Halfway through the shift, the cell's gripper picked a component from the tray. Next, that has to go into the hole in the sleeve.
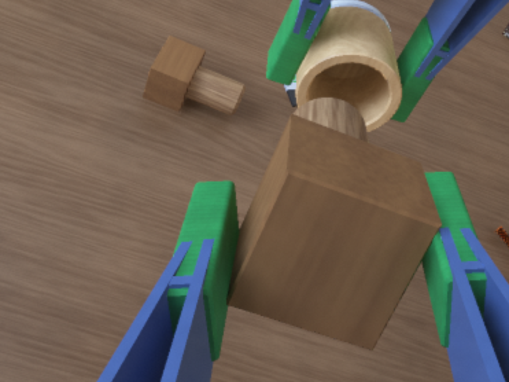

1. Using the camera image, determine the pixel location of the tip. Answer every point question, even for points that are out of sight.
(326, 132)
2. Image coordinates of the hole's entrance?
(349, 97)
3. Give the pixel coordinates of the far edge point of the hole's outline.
(350, 127)
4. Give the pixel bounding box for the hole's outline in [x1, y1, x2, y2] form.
[308, 64, 389, 127]
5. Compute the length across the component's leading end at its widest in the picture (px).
65 px
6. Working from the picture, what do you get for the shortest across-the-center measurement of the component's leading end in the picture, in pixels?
59 px
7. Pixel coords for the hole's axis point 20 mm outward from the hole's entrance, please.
(353, 149)
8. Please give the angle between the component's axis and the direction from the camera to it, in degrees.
25°
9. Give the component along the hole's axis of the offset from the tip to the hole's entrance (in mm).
20 mm
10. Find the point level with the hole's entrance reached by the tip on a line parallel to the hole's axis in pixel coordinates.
(324, 79)
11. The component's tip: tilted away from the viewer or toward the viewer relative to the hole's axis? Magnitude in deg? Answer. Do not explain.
Away, 17°
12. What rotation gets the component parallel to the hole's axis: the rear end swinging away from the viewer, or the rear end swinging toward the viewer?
Away
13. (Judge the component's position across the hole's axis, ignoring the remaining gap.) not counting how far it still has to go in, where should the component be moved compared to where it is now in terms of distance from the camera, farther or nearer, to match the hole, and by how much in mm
farther, 6 mm
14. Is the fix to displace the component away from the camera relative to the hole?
Yes
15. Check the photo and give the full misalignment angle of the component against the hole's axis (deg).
17°
